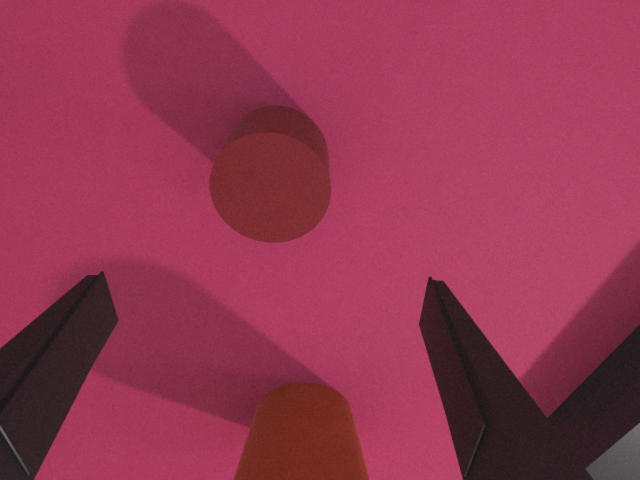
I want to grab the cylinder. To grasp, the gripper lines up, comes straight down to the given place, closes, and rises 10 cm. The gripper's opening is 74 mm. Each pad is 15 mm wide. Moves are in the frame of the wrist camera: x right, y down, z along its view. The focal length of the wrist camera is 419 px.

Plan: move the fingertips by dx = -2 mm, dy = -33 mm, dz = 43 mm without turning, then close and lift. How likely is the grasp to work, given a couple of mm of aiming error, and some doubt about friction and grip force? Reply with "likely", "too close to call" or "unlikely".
too close to call

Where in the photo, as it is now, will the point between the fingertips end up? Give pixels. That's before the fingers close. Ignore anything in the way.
(277, 185)

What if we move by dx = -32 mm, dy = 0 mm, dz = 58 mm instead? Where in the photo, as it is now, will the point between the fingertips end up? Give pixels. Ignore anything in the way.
(203, 277)

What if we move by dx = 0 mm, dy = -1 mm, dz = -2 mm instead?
(267, 297)

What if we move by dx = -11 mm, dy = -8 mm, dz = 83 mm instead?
(265, 254)

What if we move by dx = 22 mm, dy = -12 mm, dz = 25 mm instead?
(353, 245)

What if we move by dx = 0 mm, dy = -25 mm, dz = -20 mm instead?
(256, 184)

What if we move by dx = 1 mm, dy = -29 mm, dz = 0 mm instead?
(274, 179)

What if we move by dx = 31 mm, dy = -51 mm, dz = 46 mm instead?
(372, 133)

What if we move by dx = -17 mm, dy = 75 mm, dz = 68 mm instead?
(246, 461)
